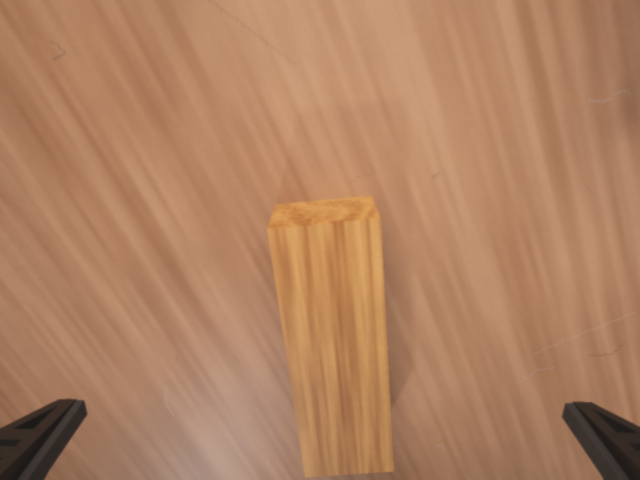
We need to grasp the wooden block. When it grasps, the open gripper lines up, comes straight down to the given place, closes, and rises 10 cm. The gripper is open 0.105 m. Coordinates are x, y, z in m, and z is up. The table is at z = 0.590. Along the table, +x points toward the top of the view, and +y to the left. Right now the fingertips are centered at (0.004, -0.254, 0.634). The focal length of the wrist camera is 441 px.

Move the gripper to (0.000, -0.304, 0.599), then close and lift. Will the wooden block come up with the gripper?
No.
